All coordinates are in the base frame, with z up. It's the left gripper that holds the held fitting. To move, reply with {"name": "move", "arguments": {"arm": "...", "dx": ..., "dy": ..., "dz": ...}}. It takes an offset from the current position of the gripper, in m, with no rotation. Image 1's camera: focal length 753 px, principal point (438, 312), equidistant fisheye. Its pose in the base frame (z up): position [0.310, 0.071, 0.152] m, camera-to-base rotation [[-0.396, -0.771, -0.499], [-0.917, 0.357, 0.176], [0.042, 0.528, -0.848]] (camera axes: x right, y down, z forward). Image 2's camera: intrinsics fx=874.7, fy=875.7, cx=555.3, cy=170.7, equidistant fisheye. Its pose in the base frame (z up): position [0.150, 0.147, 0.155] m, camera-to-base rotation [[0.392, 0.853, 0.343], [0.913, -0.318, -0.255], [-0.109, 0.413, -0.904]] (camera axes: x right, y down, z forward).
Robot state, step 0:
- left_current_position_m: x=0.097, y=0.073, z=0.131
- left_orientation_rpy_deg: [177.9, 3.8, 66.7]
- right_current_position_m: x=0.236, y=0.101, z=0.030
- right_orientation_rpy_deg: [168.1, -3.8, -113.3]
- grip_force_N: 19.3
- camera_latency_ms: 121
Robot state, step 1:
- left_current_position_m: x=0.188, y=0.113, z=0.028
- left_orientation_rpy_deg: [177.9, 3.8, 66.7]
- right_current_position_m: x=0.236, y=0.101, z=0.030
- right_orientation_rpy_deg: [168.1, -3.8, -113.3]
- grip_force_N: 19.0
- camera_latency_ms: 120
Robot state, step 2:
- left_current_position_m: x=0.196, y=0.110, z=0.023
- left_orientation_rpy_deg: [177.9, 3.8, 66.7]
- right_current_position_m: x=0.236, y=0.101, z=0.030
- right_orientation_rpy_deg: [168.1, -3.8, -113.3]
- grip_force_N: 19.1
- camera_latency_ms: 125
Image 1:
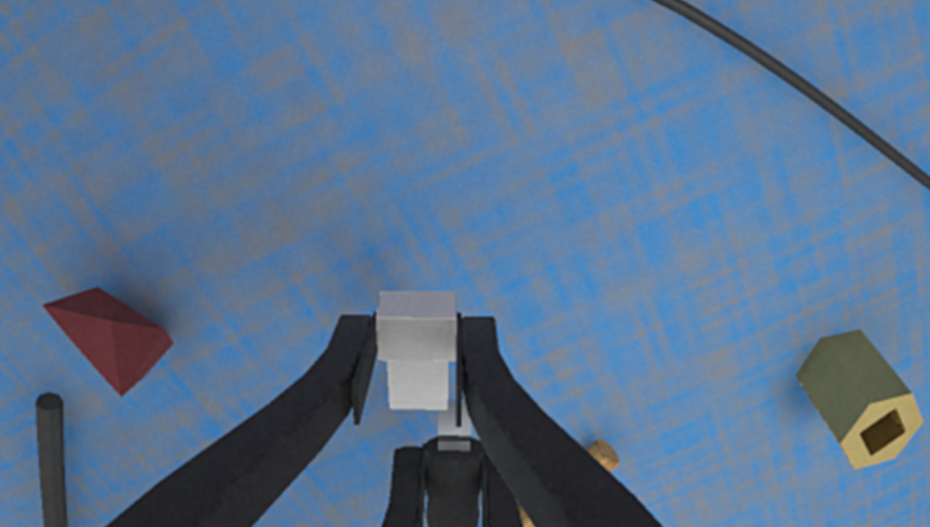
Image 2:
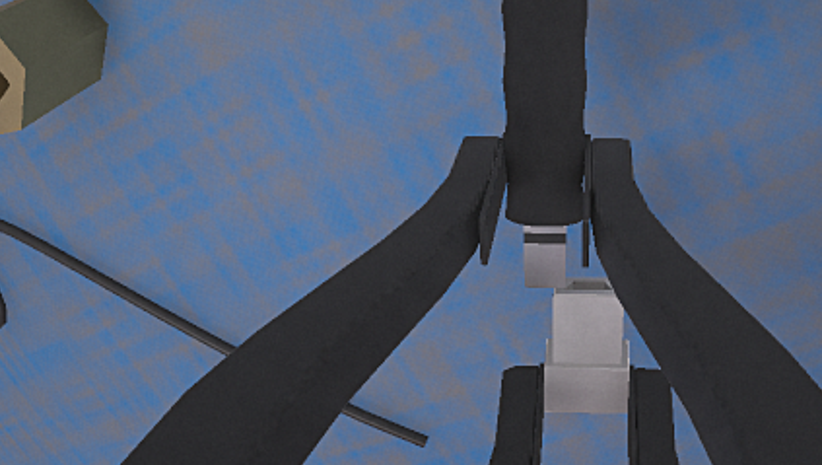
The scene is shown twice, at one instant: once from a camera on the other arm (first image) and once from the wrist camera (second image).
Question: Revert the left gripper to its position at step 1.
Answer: {"name": "move", "arguments": {"arm": "left", "dx": -0.008, "dy": 0.003, "dz": 0.005}}

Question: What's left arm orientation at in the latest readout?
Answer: [177.9, 3.8, 66.7]

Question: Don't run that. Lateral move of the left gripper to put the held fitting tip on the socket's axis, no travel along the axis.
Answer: {"name": "move", "arguments": {"arm": "left", "dx": 0.003, "dy": 0.007, "dz": -0.001}}
